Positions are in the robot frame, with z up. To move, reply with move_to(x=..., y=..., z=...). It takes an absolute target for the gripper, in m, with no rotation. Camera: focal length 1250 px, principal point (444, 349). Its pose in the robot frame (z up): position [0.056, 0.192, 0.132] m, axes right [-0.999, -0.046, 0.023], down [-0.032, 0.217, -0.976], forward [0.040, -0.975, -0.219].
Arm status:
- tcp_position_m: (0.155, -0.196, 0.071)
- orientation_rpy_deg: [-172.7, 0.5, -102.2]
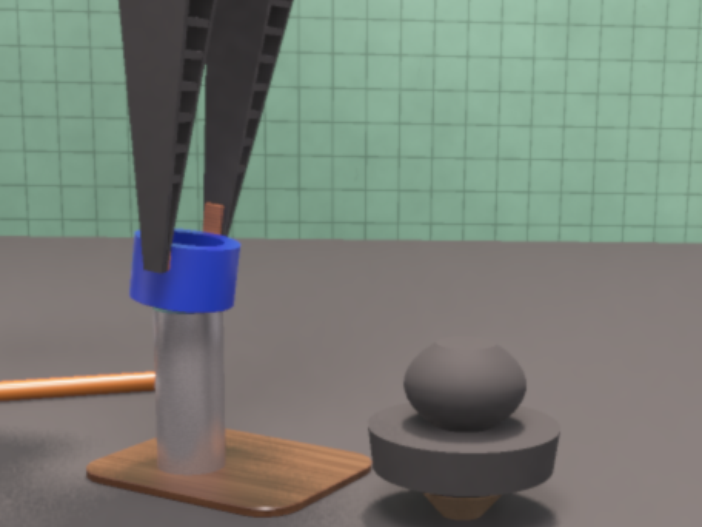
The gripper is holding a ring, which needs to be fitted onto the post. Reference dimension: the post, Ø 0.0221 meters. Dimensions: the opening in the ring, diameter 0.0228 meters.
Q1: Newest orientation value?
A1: [-172.7, 0.5, -102.2]

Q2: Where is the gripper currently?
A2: (0.155, -0.196, 0.071)

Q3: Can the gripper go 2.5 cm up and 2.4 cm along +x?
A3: move_to(x=0.179, y=-0.196, z=0.096)
